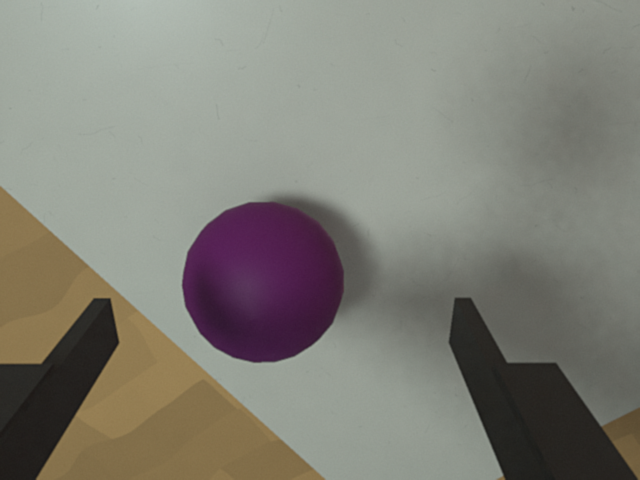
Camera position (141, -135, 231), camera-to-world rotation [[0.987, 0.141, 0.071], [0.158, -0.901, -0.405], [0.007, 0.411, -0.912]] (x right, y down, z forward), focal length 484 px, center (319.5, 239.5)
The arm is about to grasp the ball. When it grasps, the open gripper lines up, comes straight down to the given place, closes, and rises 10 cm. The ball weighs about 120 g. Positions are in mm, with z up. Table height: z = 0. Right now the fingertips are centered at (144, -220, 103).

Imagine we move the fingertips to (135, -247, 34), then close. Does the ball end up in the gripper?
Yes

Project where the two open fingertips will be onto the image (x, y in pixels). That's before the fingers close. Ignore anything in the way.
(153, 281) and (378, 281)

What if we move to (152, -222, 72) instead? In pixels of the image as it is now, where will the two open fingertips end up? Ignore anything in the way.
(168, 280) and (447, 280)

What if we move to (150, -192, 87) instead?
(152, 218) and (478, 219)

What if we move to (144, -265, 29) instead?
(175, 309) and (387, 309)

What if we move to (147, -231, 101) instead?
(128, 343) and (447, 343)
